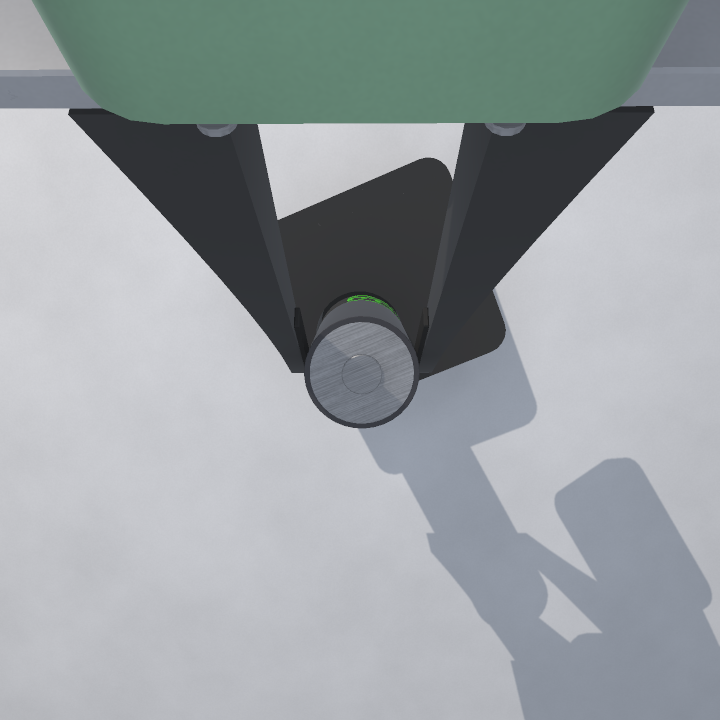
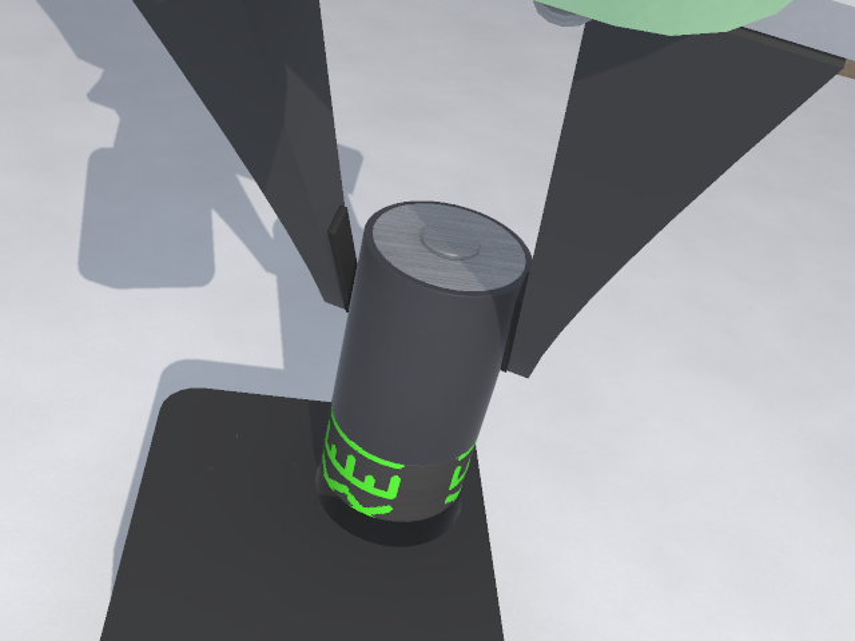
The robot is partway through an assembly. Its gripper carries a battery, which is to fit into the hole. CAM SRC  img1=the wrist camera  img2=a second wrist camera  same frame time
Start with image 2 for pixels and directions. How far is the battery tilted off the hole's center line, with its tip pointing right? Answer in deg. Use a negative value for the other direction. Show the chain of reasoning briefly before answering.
Tip at [392, 466]
50 mm back along its center line: [437, 290]
If it were straight, that would be at [438, 291]
The difference has a component of 0.8 px left
At about 5.08 px/mm, that's 0.8 / 5.08 = 0.2 mm
Its rear end leans asin(0.2 / 50) = 0° that way
Final answer: 0
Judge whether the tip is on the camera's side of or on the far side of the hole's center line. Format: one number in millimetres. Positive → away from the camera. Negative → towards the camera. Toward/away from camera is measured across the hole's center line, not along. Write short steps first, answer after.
Tip at [392, 466], hole at [389, 486]
Gap along the axis ≈ 6.5 mm
Pushed straight in, it lands at [387, 485]
Its miss has a component of 0.5 px away from the camera
Scale that way ≈ 3.16 px/mm
Offset = 0.5 / 3.16 = 0.2 mm
Final answer: 0.2
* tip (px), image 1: [361, 337]
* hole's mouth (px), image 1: [359, 334]
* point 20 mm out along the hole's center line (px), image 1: [359, 343]
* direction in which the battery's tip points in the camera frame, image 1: [0.00, -0.21, 0.98]
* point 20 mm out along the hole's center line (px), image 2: [405, 425]
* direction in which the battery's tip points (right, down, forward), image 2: [-0.20, 0.79, 0.58]
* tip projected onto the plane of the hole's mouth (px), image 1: [361, 334]
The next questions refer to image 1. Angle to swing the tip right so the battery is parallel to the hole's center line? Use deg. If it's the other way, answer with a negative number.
0
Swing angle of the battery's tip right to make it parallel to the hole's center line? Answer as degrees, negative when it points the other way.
0
